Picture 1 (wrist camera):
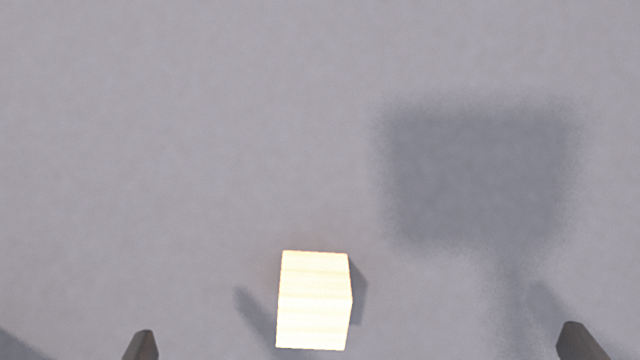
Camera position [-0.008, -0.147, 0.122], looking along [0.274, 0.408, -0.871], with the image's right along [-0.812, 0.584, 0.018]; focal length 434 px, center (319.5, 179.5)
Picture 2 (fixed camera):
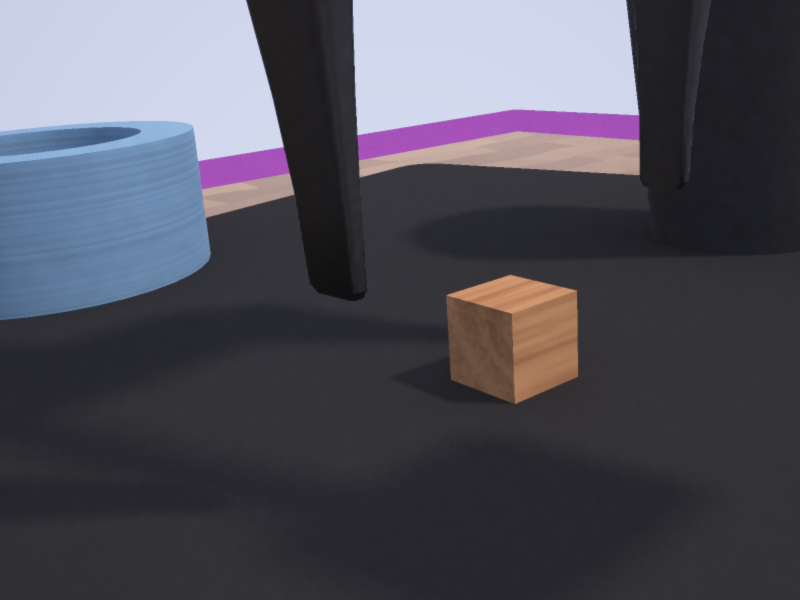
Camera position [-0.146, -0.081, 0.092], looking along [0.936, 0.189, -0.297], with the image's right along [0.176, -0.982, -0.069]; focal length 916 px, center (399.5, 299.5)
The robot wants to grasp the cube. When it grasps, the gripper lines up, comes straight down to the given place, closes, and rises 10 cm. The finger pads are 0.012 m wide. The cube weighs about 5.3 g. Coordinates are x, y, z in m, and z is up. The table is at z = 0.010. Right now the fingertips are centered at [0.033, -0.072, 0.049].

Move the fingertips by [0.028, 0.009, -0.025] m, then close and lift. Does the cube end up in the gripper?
Yes

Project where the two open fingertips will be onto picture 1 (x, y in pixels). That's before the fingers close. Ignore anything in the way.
[140, 329] and [447, 323]

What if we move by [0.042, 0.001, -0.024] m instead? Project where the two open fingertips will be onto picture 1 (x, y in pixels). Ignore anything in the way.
[88, 337] and [396, 331]

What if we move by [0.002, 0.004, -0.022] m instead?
[185, 293] and [521, 287]
